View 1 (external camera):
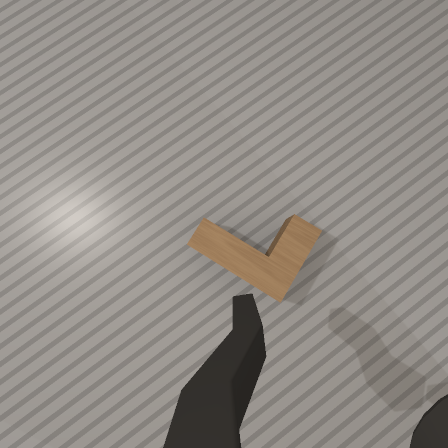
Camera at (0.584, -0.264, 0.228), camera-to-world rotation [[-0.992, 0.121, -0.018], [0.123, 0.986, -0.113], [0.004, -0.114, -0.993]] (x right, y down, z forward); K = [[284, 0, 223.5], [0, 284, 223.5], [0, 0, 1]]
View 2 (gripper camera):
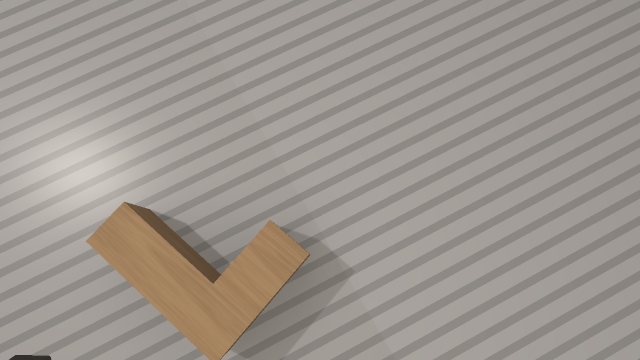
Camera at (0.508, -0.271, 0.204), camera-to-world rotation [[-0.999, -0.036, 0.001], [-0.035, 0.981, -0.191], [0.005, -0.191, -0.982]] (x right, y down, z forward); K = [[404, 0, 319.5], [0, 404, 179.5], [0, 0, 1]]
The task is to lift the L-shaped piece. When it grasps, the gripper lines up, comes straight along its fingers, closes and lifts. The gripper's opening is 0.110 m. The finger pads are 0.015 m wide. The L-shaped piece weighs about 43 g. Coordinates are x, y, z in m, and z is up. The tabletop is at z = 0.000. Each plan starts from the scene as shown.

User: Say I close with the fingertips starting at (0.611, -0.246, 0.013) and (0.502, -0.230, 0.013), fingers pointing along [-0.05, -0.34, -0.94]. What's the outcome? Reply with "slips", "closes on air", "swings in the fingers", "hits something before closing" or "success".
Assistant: slips

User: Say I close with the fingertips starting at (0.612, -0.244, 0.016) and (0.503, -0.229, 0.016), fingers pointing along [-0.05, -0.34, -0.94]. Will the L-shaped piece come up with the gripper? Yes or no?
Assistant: No
